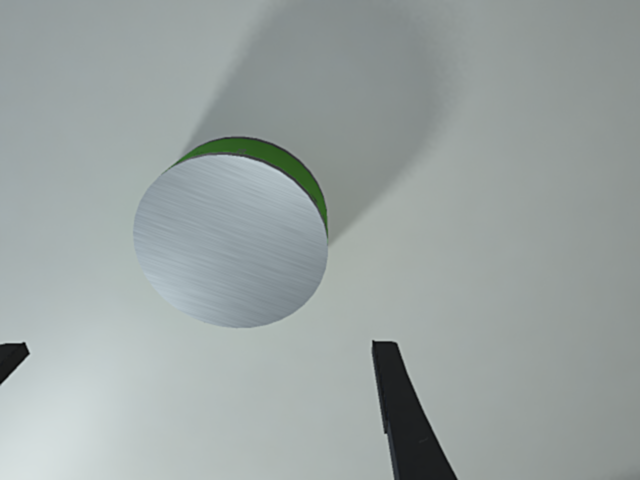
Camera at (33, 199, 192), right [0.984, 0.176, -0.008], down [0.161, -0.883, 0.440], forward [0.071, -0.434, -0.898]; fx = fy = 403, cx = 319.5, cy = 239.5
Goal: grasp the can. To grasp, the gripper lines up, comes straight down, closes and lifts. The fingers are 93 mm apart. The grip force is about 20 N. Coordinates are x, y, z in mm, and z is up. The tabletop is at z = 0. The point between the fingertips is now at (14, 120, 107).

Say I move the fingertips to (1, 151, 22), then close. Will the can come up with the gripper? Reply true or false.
false
